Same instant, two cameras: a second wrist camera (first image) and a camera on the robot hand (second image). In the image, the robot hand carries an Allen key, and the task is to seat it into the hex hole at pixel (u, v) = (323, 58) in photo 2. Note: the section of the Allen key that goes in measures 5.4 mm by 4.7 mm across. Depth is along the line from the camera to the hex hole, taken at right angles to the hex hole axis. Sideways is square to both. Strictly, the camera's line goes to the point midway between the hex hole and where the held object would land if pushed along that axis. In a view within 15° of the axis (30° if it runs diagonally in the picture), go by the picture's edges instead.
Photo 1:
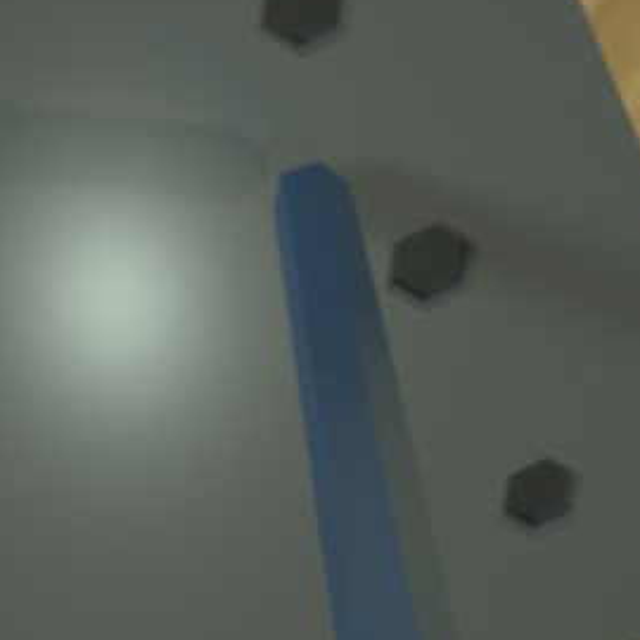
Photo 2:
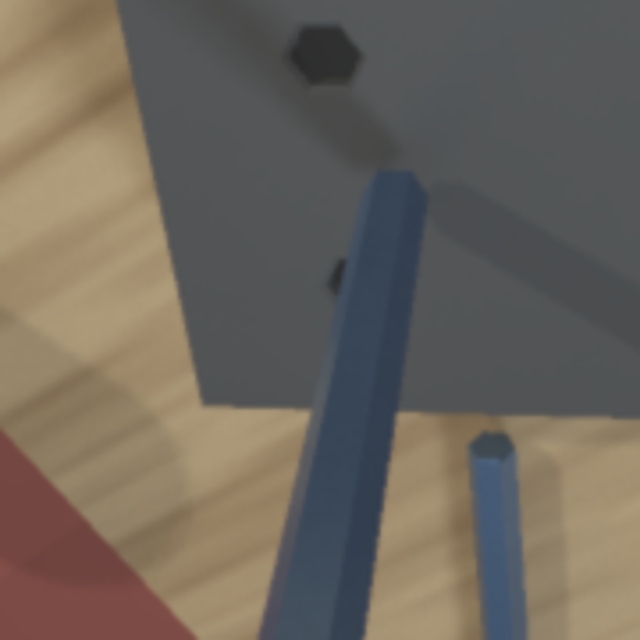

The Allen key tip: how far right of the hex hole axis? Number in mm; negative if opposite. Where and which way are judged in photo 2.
10.4

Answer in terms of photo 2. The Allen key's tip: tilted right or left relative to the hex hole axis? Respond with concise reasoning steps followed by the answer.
Tip at (395, 193)
30 mm back along its center line: (345, 458)
If it were straight, that would be at (273, 461)
The difference has a component of 60.7 px right
At about 16.77 px/mm, that's 60.7 / 16.77 = 3.6 mm
Its back end leans asin(3.6 / 30) = 7° that way, so its tip points left
So: left

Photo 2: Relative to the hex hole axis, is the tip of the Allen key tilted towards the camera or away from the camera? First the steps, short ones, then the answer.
If it were straight, the Allen key would be seen about 35° from end-on
It's seen about 31° from end-on
Its back end leans 35 - 31 = 4° towards the camera, so its tip points away from the camera
So: away

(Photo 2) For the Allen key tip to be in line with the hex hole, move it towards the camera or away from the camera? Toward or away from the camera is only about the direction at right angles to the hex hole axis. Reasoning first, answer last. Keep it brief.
Photo 2: tip at (395, 193), hex hole at (323, 58)
Photo 1: tip at (311, 193), hex hole at (431, 266)
Let g be the gap along the axis, d the offset away from photo 2's camera, and s the offset to the right in photo 2
s ≈ 10.4 mm
In photo 2 it looks 5.9 mm out along the axis: 0.52 g + 0.85 d - 0.08 s = 5.9
In photo 1 it looks -7.9 mm out along the axis: 0.55 g - 0.65 d - 0.51 s = -7.9
Solving: g = 2.7 mm, d = 6.3 mm
So: towards
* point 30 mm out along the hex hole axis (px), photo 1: (606, 551)
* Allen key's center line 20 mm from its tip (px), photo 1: (346, 381)
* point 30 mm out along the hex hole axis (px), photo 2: (174, 278)
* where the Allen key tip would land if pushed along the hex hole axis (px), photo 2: (403, 176)
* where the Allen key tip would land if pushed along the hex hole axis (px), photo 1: (302, 176)

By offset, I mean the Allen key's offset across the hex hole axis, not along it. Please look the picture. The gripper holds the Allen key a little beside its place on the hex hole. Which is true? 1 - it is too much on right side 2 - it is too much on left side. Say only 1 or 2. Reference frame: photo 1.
2

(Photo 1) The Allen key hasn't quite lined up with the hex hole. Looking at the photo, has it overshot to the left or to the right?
It has overshot to the left.
